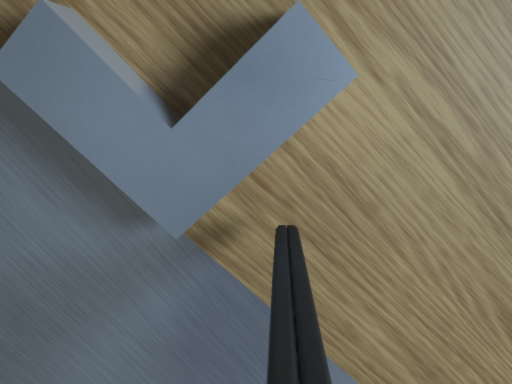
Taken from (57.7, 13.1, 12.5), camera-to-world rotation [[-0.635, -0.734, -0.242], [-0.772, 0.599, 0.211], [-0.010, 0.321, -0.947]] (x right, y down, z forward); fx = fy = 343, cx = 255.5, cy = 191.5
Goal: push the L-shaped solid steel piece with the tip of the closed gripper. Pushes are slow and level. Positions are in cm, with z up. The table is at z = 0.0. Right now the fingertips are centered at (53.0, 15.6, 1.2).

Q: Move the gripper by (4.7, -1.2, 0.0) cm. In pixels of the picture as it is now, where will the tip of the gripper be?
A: (226, 103)

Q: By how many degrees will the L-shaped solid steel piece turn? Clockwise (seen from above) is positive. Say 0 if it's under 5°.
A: -17

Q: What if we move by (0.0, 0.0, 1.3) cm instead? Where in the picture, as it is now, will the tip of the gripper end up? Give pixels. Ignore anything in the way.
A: (288, 245)

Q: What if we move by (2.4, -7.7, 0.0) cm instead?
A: (442, 19)
